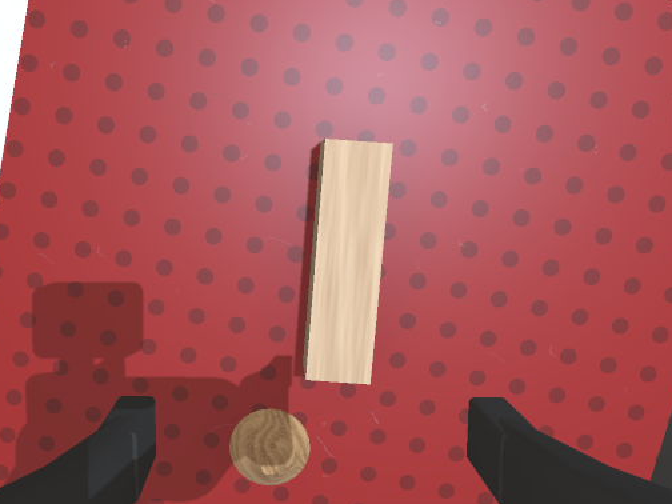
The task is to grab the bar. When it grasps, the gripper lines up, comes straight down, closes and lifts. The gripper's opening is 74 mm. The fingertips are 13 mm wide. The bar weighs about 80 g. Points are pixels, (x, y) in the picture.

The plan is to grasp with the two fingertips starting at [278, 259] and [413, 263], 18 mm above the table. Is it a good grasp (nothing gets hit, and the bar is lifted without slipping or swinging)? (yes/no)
yes
